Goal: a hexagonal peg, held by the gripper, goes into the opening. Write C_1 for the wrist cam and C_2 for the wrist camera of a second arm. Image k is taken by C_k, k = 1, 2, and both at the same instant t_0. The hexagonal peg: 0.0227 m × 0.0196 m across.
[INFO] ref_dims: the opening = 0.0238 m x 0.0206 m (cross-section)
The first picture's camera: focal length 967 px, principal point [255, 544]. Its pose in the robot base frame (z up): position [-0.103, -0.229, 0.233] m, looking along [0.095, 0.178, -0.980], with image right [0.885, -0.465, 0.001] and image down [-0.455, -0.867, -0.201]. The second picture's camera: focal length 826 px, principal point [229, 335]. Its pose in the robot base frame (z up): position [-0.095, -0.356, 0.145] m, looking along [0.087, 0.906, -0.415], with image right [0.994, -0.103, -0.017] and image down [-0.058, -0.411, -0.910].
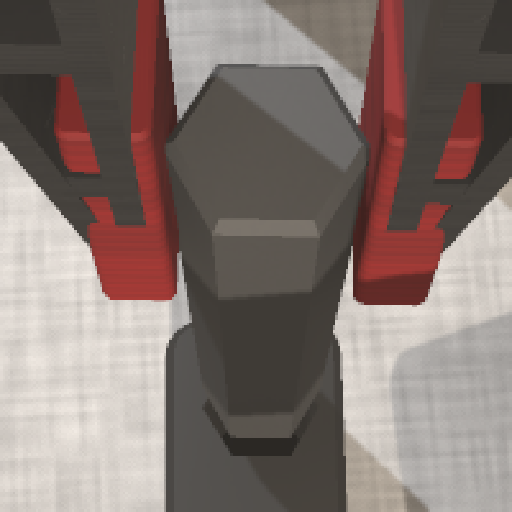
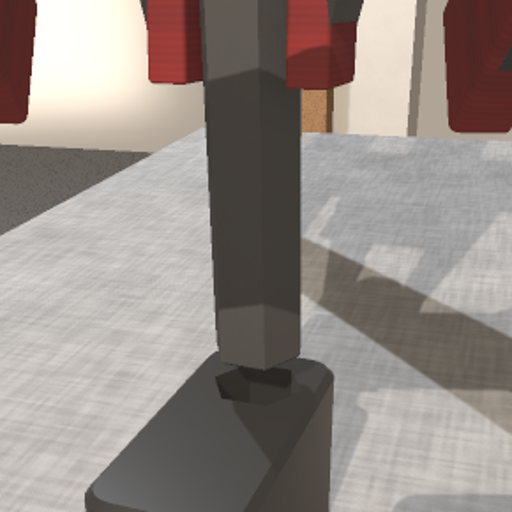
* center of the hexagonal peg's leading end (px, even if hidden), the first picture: [261, 389]
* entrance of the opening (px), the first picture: [260, 406]
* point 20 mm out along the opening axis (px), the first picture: [261, 369]
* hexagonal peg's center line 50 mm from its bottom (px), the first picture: [264, 284]
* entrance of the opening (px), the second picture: [257, 383]
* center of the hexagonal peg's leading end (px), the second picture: [257, 351]
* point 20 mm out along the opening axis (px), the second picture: [257, 311]
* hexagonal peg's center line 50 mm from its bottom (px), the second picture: [252, 156]
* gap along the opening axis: 9.0 mm
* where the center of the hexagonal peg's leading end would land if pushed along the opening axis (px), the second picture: [257, 383]
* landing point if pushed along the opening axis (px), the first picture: [260, 405]
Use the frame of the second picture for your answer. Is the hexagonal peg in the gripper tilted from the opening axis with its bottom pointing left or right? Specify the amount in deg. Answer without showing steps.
right, 1°
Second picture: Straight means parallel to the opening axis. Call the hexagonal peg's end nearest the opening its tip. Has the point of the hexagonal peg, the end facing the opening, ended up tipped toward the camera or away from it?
Away from it
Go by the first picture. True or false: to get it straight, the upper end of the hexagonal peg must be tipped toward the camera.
False
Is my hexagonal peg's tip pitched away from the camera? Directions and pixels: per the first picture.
Yes.
